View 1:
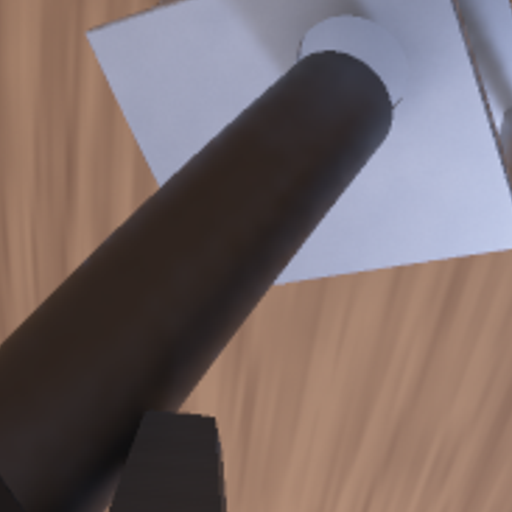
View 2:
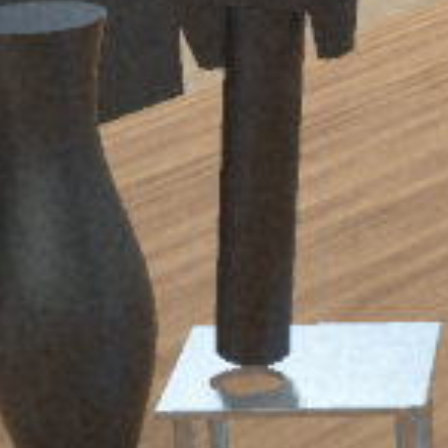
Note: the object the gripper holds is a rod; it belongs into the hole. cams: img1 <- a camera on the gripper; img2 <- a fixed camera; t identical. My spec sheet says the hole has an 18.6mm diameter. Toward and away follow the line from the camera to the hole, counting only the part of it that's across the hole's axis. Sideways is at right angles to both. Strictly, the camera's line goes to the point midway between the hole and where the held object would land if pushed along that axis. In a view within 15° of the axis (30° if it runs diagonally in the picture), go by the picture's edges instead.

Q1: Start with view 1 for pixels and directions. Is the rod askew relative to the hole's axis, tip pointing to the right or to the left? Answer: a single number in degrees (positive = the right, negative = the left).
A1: 7
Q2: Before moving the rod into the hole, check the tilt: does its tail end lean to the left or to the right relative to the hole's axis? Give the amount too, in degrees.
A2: left, 7°
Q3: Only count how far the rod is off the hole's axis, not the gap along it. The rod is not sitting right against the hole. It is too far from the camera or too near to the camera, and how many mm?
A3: Too far from the camera, by 3 mm.
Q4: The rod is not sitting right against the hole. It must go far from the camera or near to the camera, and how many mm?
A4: Near to the camera, by 3 mm.
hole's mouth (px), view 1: (351, 69)
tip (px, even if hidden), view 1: (339, 102)
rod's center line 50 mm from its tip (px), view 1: (173, 283)
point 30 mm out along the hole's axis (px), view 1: (294, 164)
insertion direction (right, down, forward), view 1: [0.16, -0.60, 0.78]
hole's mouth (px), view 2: (246, 380)
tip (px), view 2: (252, 352)
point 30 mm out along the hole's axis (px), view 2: (238, 260)
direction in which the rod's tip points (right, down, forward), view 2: [-0.07, 0.92, 0.40]
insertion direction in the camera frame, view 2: [0.04, 0.94, 0.33]
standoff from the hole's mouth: 6 mm
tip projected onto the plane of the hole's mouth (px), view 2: (254, 376)
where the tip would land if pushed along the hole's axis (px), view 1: (349, 86)
